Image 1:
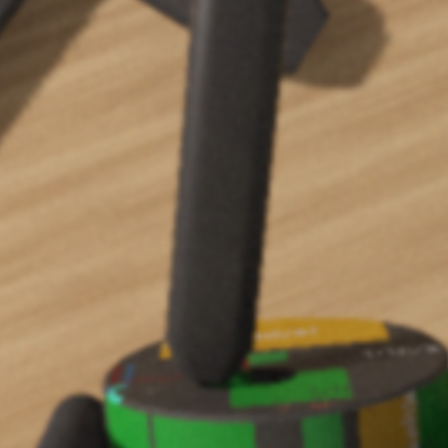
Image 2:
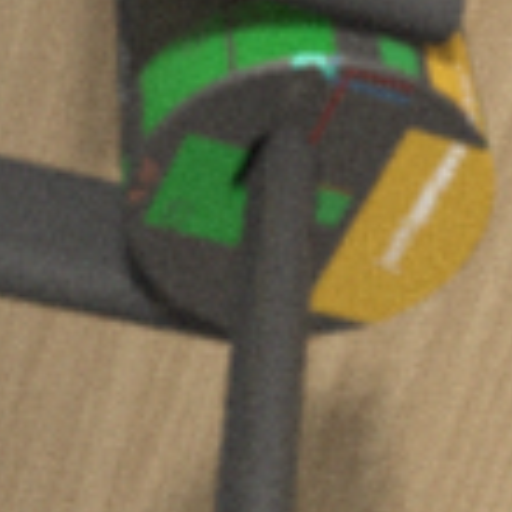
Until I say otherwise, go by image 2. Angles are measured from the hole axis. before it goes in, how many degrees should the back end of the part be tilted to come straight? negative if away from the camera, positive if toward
+6°

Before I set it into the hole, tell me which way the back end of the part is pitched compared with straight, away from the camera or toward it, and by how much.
Away from the camera by 6°

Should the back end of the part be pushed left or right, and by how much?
Right, 9°

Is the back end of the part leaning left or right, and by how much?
Left, 9°

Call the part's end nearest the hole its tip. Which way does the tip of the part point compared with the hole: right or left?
Right

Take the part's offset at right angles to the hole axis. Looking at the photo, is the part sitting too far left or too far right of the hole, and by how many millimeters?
Too far right, 1.8 mm

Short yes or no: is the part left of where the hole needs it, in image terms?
No

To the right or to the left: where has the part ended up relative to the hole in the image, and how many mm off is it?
To the right, 1.8 mm

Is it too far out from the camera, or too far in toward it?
Too far in toward the camera, 4.0 mm.
